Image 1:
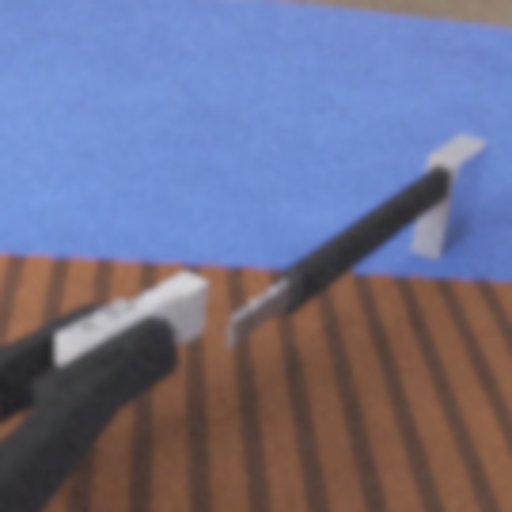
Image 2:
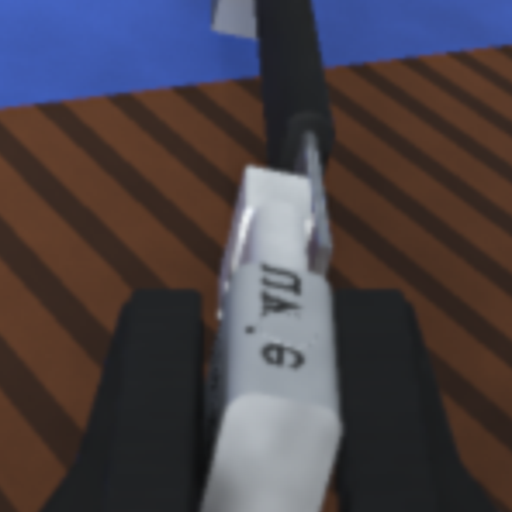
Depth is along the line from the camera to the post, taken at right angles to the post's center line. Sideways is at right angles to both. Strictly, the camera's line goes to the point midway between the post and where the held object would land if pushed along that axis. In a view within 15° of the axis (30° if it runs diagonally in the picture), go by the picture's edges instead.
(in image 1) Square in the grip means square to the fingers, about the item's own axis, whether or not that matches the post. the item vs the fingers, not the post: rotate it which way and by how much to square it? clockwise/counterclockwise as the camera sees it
counterclockwise, 13°
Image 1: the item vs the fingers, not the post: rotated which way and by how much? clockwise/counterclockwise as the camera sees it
clockwise, 13°
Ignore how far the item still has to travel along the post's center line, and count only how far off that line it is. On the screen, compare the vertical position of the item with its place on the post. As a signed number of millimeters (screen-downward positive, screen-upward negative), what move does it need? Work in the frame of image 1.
+12 mm
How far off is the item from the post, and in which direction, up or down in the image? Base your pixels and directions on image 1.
12 mm up
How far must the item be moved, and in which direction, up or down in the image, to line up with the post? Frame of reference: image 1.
12 mm down
